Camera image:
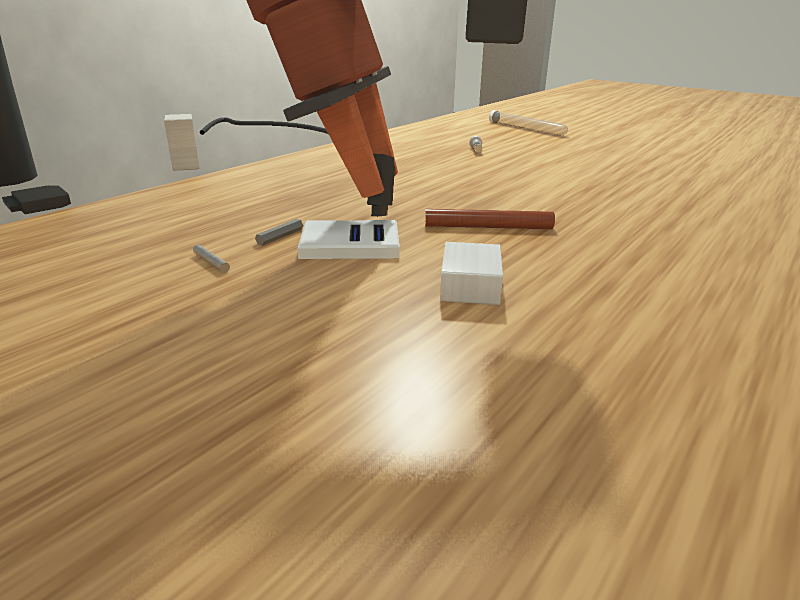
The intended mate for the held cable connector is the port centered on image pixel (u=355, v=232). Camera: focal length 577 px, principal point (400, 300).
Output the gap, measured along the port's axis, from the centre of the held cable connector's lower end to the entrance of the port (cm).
0.5 cm
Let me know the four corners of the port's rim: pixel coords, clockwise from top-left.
(351, 224), (359, 224), (358, 240), (350, 240)
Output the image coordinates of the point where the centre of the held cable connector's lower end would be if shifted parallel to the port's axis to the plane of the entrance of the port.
(379, 223)
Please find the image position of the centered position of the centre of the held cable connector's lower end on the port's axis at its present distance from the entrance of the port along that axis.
(354, 224)
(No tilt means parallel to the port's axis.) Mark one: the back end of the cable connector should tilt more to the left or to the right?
left
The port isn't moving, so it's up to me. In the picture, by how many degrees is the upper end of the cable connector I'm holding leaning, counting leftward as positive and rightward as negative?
-4°
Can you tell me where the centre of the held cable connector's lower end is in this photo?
(379, 215)
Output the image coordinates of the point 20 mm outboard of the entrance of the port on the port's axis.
(354, 200)
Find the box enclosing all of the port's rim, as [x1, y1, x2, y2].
[350, 224, 359, 240]
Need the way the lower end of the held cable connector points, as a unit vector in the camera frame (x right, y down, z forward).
[-0.07, 0.98, 0.18]
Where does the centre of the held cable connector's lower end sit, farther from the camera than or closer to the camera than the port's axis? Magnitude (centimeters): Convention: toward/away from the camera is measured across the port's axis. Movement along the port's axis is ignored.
farther, 1.5 cm
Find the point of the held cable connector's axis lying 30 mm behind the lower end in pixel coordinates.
(382, 166)
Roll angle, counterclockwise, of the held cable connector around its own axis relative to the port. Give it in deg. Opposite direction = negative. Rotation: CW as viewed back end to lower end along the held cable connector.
-14
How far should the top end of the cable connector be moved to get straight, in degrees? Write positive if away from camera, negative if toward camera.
-17°
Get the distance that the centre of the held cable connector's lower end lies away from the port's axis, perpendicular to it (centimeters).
2.1 cm
